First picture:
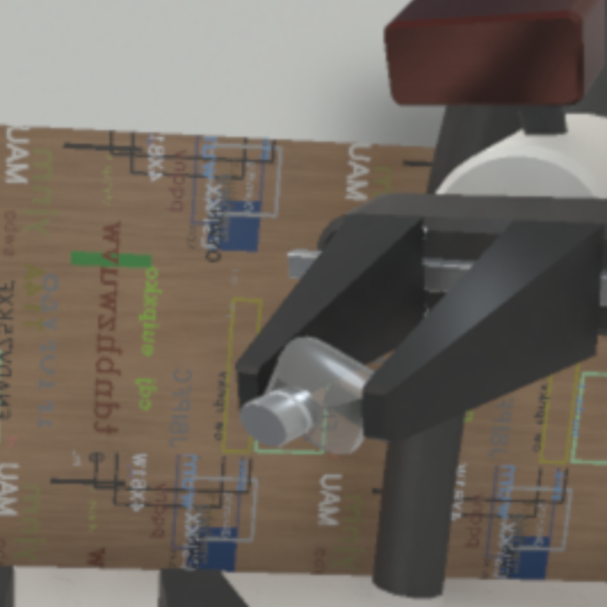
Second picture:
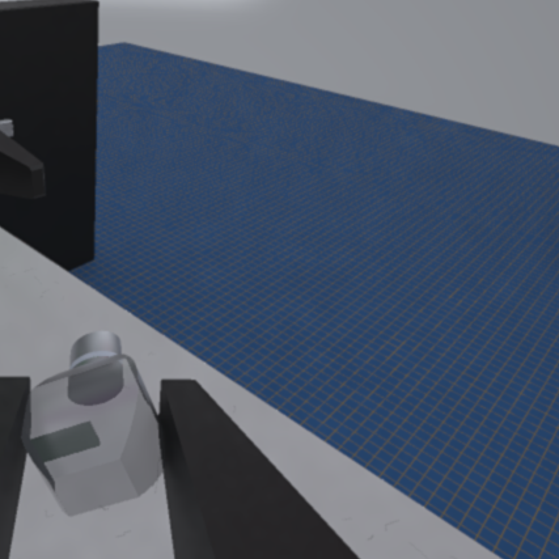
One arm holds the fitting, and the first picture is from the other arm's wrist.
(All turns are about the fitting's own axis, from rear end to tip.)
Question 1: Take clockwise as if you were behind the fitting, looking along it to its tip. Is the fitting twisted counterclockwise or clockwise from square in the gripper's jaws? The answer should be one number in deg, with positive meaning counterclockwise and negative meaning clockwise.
23
